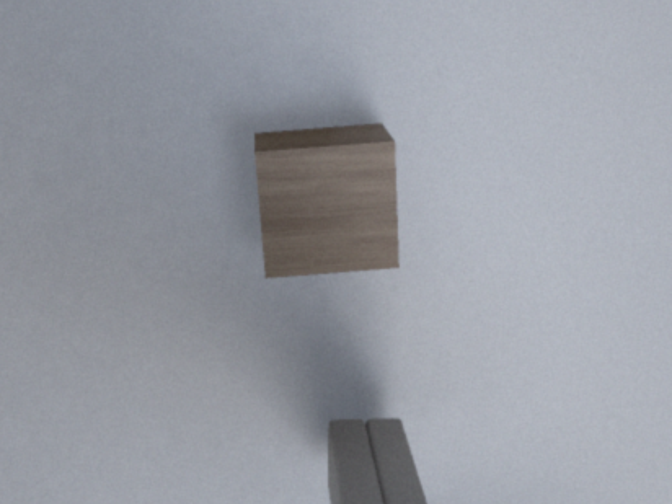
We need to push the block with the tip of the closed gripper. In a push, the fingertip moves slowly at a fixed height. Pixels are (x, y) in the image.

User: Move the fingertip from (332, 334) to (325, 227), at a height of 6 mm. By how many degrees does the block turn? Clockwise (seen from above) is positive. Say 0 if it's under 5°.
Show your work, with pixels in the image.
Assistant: In the image, it goes mostly up.
The center of mass is at (325, 198).
The push's line passes through the center of mass.
Pushing up, through the center of mass, slides it with almost no turn.
Answer: 0
